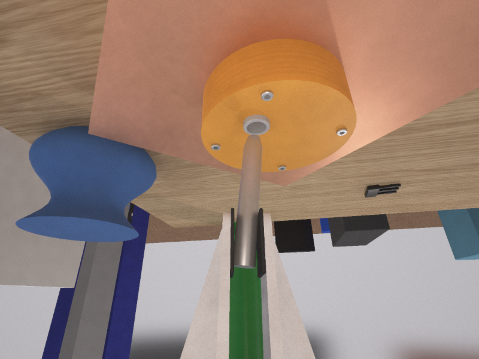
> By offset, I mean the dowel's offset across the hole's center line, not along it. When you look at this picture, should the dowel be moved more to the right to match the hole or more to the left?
right
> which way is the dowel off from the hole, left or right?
left
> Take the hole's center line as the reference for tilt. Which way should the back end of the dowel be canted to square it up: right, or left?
It should be canted right.
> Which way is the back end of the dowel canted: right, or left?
It's canted left.
